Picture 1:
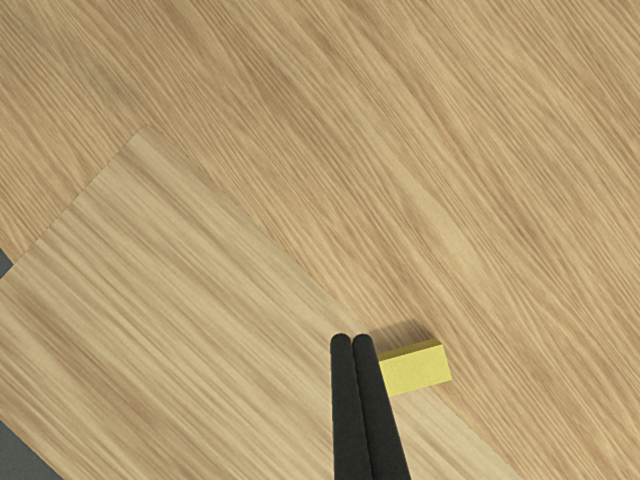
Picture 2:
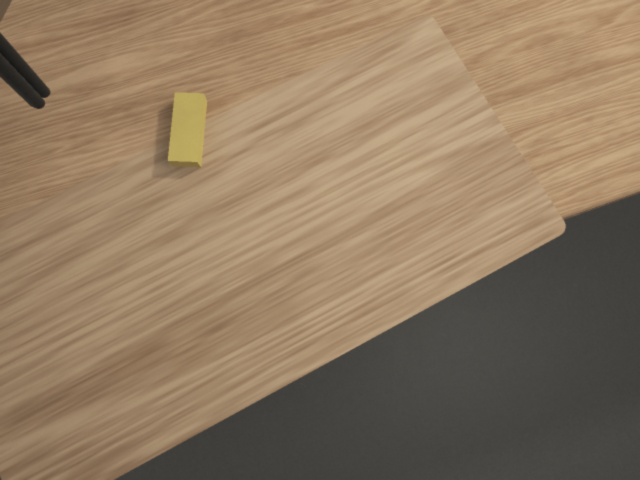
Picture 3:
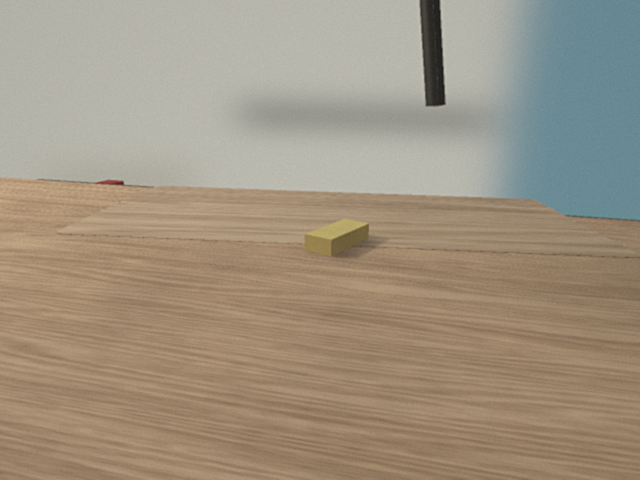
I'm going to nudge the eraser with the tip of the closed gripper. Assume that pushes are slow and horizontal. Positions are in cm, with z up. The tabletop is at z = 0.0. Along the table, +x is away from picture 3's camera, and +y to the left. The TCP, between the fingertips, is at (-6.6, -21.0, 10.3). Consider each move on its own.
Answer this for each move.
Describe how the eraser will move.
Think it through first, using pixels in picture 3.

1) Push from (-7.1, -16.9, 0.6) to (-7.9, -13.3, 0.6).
Center of mass: (338, 236)
Path: (367, 243) to (318, 245)
Looking along the push, its line passes 2.1 cm left of the center of mass.
Pushing on the left turns it clockwise.
Answer: It slides, and turns clockwise by about 20° (seen from above).

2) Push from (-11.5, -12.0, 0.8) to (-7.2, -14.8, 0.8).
Center of mass: (338, 236)
Path: (296, 259) to (338, 240)
Looking along the push, its line passes 1.0 cm right of the center of mass.
Pushing on the right turns it counterclockwise.
Answer: It slides, and turns counterclockwise by about 10° (seen from above).

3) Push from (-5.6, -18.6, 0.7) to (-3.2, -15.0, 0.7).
Center of mass: (338, 236)
Path: (388, 237) to (340, 228)
Looking along the push, its line passes 1.9 cm right of the center of mass.
Pushing on the right turns it counterclockwise.
Answer: It slides, and turns counterclockwise by about 45° (seen from above).
